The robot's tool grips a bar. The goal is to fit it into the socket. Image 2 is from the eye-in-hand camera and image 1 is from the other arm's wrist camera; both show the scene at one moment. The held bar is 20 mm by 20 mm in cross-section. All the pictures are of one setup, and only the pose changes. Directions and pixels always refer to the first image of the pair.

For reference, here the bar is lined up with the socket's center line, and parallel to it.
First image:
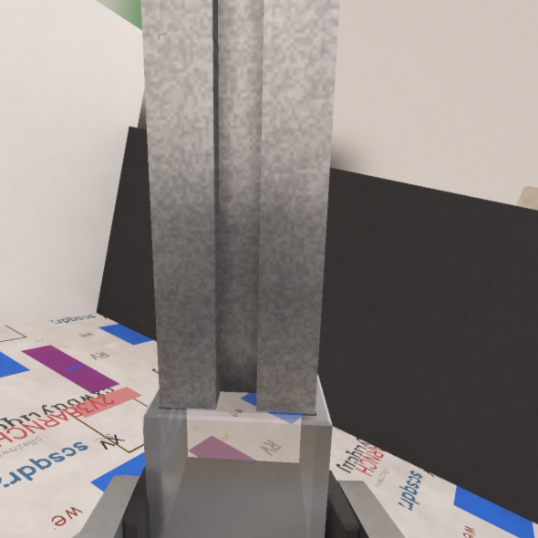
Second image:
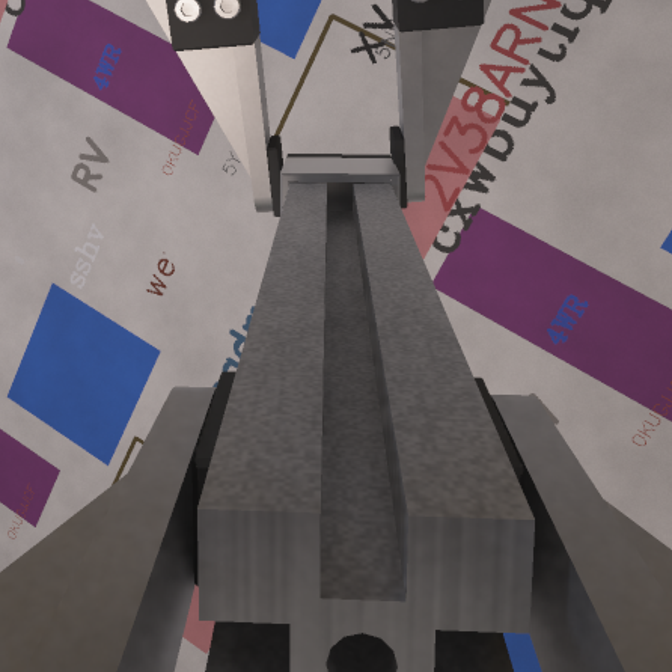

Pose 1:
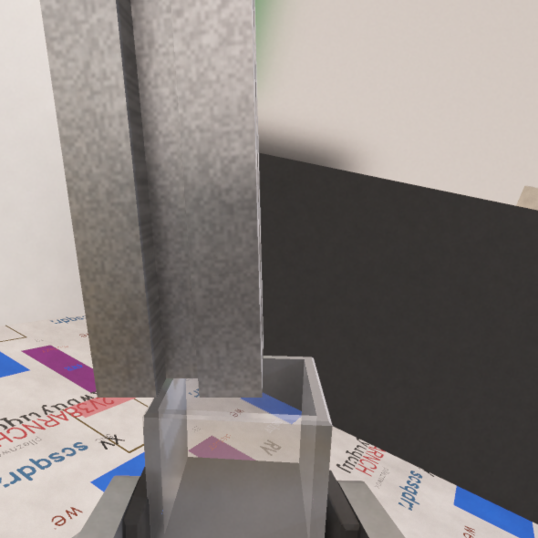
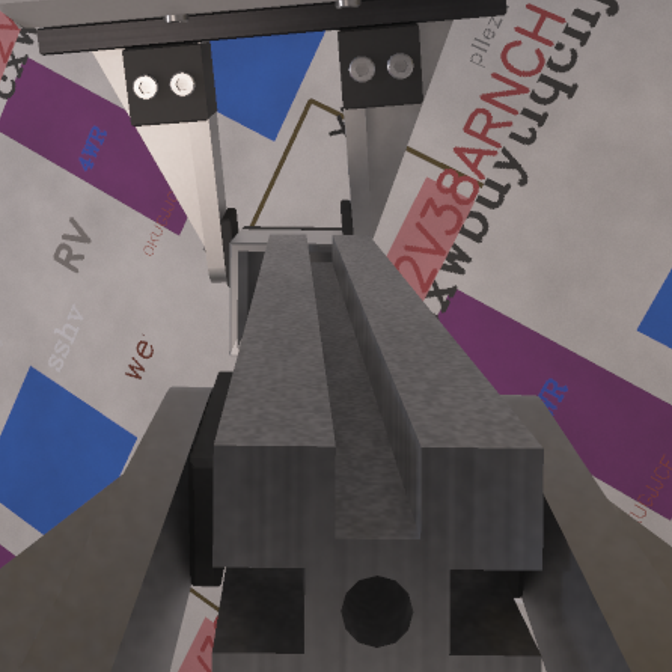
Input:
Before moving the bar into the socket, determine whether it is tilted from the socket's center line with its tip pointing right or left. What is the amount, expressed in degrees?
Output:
3 degrees right

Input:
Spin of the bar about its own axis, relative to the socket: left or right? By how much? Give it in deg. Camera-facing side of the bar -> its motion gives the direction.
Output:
0 degrees

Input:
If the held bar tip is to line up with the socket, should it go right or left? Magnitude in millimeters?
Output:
7 mm right
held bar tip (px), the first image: [190, 365]
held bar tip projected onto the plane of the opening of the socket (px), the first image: [191, 391]

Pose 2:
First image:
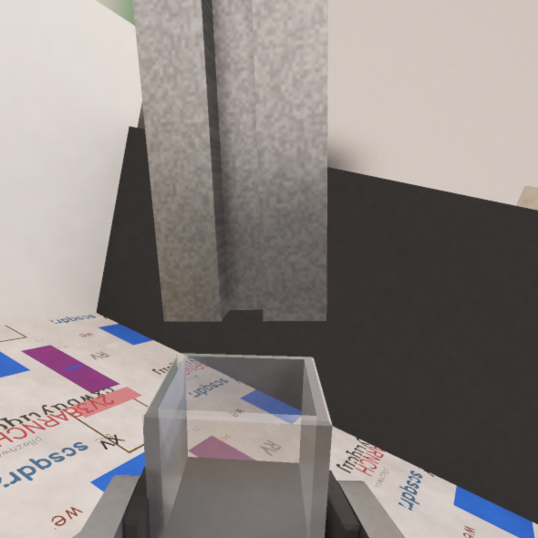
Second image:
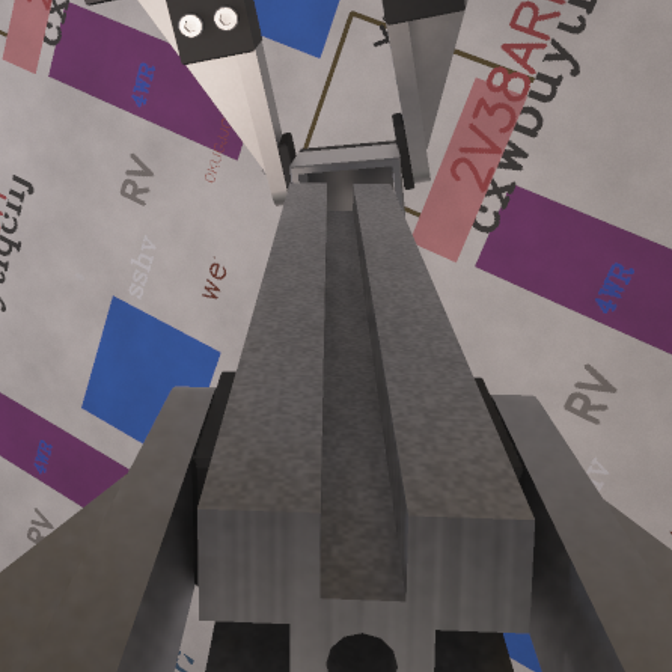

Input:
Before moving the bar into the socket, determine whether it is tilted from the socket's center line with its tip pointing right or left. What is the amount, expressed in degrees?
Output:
3 degrees right

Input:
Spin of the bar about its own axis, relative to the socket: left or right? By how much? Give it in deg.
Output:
6 degrees left

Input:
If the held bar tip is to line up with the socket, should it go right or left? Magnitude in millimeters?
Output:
2 mm left
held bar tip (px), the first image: [253, 302]
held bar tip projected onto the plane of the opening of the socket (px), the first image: [251, 380]

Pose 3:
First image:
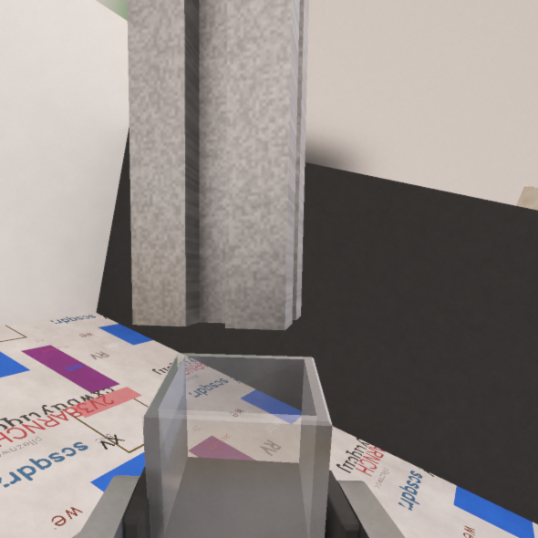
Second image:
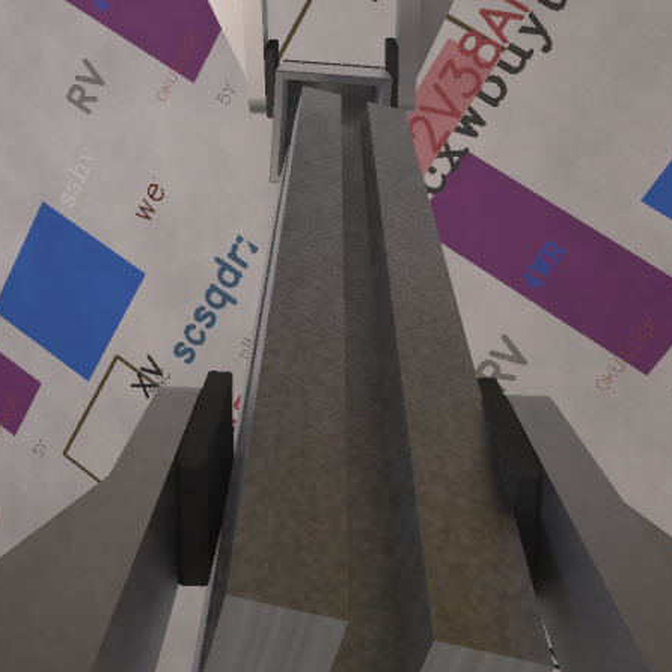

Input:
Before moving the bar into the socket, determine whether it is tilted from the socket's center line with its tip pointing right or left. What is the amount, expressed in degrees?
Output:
0 degrees

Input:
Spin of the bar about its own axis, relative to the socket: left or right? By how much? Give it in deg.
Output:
10 degrees left

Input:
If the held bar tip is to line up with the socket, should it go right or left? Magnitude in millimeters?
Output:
2 mm right
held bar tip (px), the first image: [225, 319]
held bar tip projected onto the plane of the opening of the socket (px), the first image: [225, 378]

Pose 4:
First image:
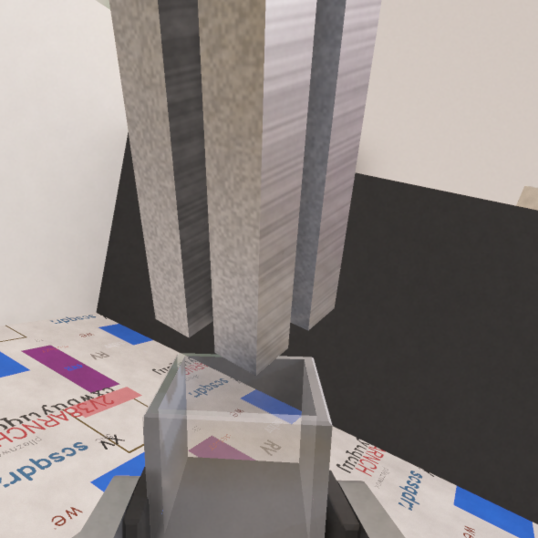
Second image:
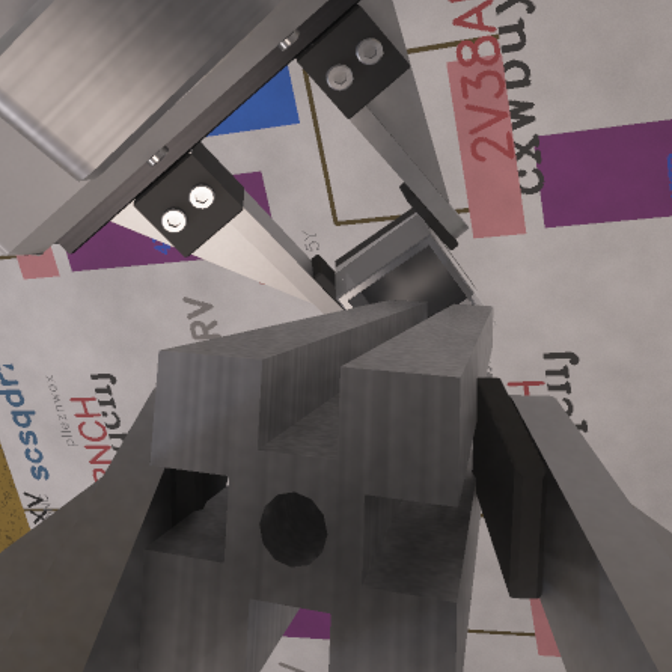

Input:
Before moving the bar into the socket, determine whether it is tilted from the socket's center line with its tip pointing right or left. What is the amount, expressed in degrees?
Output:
0 degrees

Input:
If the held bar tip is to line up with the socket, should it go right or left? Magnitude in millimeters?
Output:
1 mm left
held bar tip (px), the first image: [245, 313]
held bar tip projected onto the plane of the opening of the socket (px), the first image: [244, 365]
